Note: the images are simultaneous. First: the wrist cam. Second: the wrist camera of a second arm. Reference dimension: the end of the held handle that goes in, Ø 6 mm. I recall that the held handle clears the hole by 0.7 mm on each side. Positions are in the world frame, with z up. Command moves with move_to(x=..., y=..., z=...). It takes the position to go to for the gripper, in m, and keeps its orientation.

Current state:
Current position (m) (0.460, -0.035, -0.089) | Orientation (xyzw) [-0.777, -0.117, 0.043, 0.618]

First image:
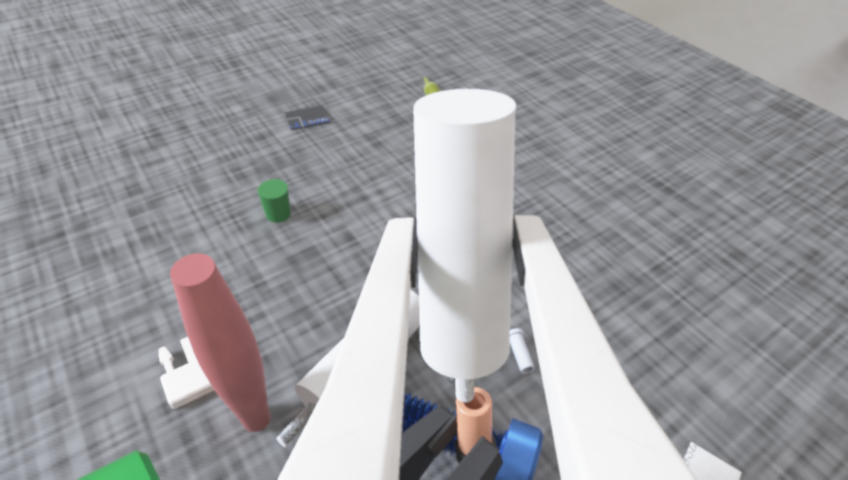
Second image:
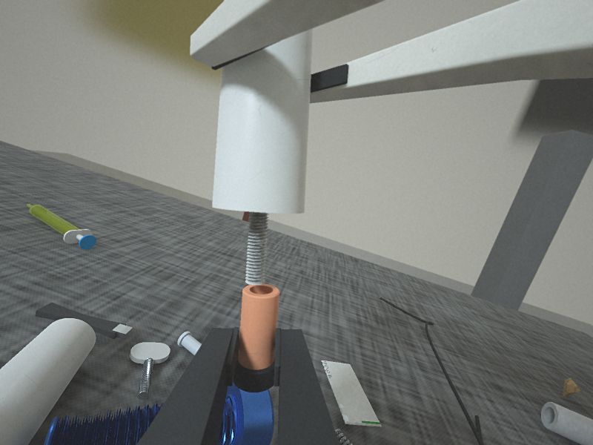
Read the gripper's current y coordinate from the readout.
-0.035 m
